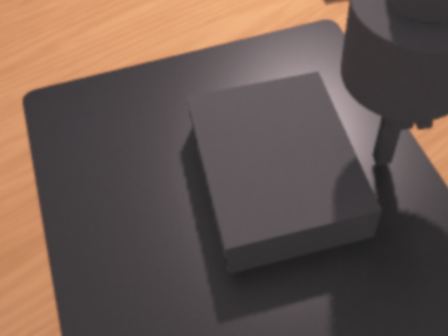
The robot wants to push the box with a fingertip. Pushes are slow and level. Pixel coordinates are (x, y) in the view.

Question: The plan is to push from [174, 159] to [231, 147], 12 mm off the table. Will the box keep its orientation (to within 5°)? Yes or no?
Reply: No
